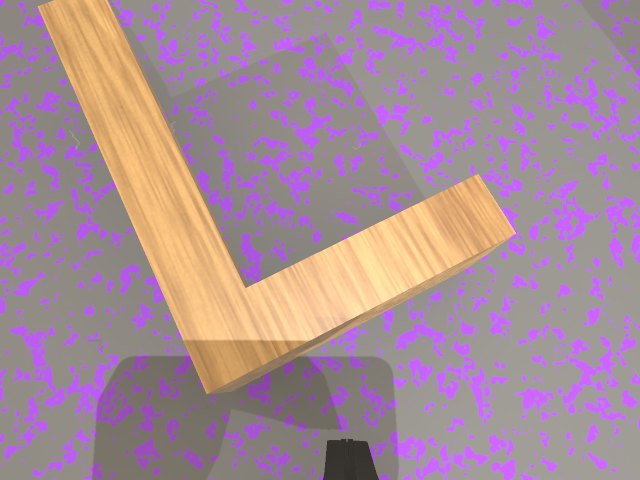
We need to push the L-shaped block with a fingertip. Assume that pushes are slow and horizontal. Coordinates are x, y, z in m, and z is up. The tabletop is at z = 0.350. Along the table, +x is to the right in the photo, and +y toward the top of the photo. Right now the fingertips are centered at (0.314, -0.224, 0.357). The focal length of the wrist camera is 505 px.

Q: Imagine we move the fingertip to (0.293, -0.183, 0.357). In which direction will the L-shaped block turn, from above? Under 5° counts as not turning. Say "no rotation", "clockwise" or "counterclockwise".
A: no rotation

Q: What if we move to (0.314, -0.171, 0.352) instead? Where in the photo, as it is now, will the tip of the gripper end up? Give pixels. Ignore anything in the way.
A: (342, 241)
